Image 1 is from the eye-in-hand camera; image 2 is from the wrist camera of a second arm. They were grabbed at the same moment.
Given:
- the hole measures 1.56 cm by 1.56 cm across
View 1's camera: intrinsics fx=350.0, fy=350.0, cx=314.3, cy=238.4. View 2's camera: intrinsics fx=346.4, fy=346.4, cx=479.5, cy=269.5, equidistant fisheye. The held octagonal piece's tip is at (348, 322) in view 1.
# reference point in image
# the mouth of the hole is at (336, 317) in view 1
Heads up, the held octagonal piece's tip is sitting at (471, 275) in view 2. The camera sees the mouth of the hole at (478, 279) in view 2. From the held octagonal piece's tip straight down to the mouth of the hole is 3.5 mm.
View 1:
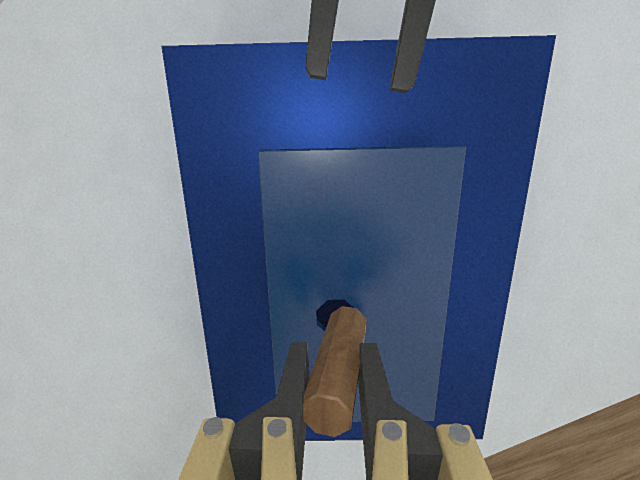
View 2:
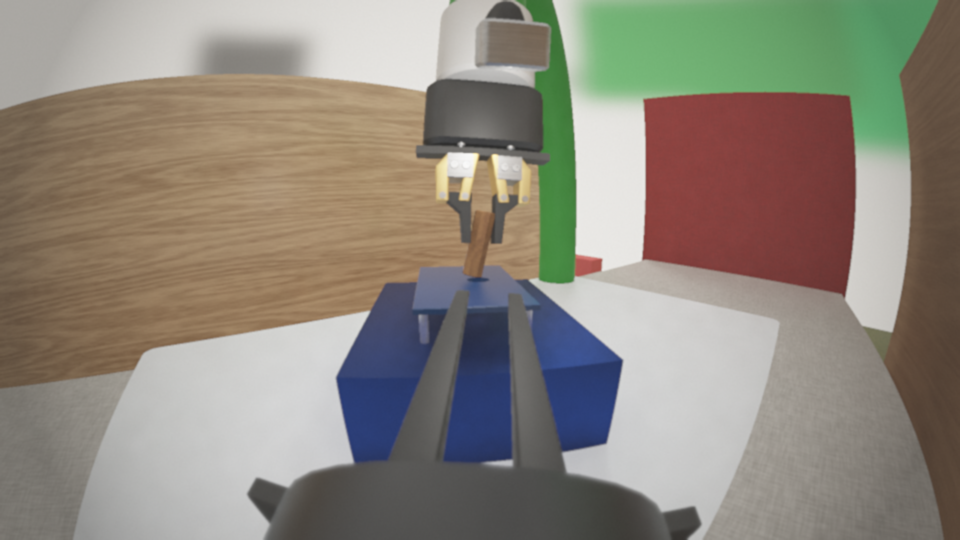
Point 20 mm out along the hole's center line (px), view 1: (338, 349)
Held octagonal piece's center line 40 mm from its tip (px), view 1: (329, 401)
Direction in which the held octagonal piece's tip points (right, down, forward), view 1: [0.22, -0.33, 0.92]
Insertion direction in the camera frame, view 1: [0.01, -0.33, 0.94]
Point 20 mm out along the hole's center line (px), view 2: (478, 251)
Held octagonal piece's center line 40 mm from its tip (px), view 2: (483, 219)
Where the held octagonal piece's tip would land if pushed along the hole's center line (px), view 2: (471, 279)
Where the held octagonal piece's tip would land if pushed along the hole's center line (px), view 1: (347, 317)

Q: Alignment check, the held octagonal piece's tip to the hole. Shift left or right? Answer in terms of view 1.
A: Left

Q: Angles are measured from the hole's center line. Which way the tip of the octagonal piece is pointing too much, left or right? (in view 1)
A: It points too much to the right.

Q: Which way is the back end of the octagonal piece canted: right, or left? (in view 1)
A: It's canted left.
